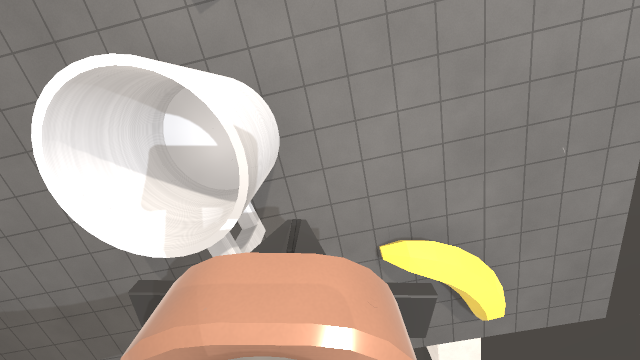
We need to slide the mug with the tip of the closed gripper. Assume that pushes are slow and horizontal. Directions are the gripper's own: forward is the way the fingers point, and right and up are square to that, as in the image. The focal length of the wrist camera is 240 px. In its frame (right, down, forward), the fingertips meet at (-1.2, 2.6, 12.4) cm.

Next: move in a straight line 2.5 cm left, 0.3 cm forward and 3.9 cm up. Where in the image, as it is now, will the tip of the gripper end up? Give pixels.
(241, 155)

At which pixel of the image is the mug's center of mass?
(204, 156)

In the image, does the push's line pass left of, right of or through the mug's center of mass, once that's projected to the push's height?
Right of it

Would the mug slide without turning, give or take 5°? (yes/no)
no

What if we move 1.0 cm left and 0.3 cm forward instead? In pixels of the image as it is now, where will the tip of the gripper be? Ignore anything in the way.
(279, 227)

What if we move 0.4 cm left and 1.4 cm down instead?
(290, 252)
